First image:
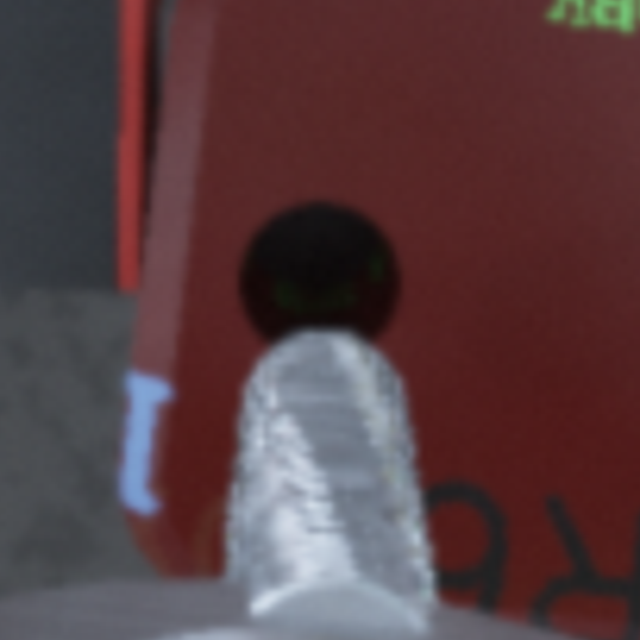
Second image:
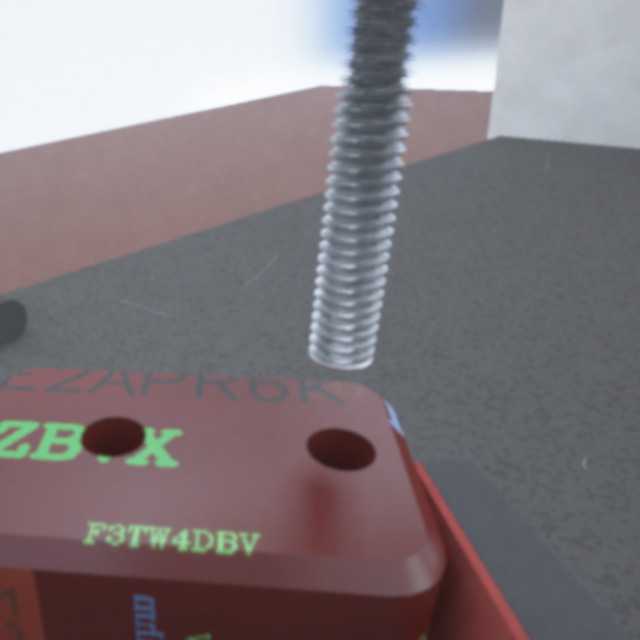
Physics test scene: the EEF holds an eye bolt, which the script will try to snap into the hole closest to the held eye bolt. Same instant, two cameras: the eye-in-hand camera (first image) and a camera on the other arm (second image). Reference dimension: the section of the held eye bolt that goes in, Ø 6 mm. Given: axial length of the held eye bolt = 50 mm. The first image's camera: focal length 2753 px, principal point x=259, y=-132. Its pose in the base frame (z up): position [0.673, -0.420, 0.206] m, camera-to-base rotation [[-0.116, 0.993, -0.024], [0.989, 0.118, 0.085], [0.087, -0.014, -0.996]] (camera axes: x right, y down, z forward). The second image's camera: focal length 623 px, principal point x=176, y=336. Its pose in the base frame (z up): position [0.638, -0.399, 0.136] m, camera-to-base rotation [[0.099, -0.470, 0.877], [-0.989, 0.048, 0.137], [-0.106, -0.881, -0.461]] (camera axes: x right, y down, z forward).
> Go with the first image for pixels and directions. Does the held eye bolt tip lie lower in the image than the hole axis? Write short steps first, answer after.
Leading end at x=323, y=408, hole at x=319, y=282
Gap along the axis ≈ 7.8 mm
Pushed straight in, it lands at x=321, y=375
Its miss has a component of 92.7 px down in the image
Scale that way ≈ 25.46 px/mm
Offset = 92.7 / 25.46 = 3.6 mm
Final answer: yes
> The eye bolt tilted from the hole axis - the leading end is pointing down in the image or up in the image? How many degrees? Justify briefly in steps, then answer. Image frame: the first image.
Leading end at x=323, y=408
20 mm back along its center line: x=327, y=551
If it were straight, that would be at x=332, y=521
The difference has a component of 30.4 px down in the image
At about 34.32 px/mm, that's 30.4 / 34.32 = 0.9 mm
Its rear end leans asin(0.9 / 20) = 3° that way, so its leading end points up in the image
Final answer: 3° up
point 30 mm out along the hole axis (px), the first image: x=331, y=409
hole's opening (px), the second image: x=340, y=448
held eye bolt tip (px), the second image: x=340, y=357
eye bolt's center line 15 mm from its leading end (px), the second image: x=361, y=196
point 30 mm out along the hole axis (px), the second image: x=390, y=112
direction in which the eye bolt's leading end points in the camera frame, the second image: [0.00, 0.90, 0.44]
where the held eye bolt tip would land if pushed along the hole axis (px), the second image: x=331, y=425
